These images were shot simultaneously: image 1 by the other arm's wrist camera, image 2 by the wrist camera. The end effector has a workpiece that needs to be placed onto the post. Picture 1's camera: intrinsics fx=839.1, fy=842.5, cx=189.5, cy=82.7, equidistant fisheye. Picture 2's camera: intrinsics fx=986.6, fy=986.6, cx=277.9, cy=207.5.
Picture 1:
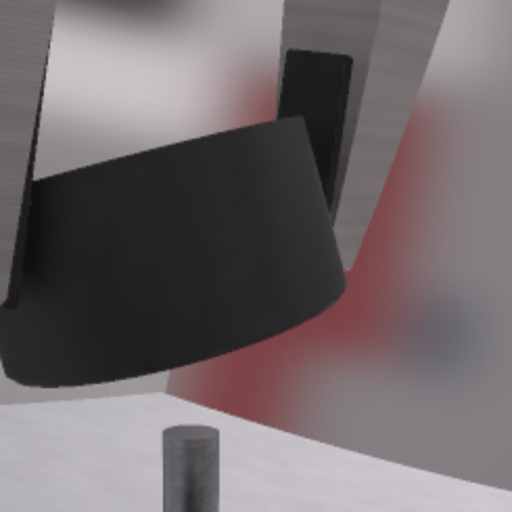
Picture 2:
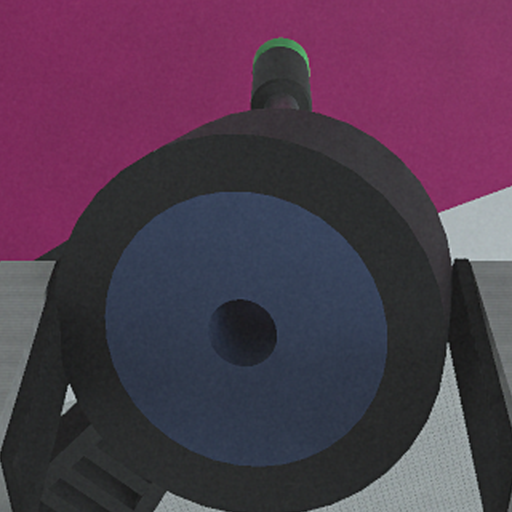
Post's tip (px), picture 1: [190, 431]
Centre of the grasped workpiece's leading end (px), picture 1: [176, 332]
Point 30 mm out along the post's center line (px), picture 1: [190, 178]
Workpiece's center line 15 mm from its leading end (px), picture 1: [144, 210]
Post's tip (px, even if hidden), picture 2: [282, 251]
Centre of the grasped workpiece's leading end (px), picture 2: [281, 275]
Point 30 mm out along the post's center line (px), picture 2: [283, 371]
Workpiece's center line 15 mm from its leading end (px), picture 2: [254, 315]
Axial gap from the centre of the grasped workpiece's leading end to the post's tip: 12 mm
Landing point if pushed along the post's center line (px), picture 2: [281, 235]
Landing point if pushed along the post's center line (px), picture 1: [177, 428]
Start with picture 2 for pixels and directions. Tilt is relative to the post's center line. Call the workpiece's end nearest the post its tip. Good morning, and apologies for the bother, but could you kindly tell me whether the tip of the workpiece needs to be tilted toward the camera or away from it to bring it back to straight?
Toward
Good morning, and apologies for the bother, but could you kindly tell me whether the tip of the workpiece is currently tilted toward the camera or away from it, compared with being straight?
Away
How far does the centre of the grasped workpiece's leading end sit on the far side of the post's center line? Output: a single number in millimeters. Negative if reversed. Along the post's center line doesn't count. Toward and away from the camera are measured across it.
-2
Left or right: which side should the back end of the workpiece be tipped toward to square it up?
Right
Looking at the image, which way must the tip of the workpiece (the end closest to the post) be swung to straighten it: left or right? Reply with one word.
left
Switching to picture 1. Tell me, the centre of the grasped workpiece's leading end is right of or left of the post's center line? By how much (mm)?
2 mm left
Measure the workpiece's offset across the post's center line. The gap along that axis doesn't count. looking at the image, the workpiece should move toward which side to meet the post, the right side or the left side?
the right side
